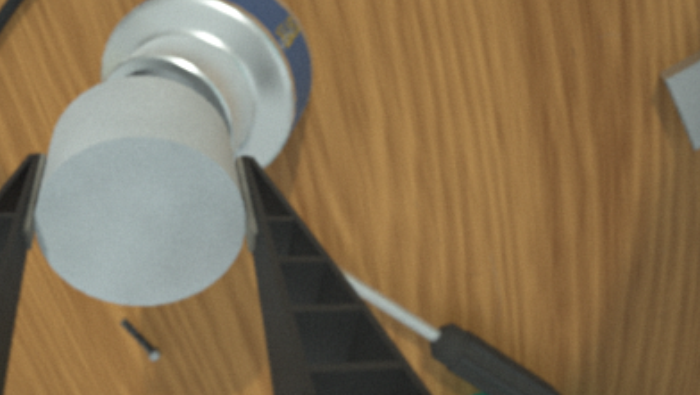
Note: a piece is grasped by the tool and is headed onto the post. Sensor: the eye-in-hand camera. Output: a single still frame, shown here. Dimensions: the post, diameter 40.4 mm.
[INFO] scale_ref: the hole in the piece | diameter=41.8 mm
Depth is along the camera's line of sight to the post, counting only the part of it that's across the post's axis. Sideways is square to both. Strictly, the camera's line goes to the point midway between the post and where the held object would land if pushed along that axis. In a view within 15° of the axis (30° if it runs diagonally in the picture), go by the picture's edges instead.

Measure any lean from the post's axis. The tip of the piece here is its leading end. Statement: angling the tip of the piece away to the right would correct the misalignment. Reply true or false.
true
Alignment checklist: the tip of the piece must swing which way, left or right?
right
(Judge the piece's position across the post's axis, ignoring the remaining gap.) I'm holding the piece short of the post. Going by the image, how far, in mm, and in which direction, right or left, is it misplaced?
1.8 mm, right
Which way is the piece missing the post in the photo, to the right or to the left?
It's missing it to the right.
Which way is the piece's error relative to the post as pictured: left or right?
Right
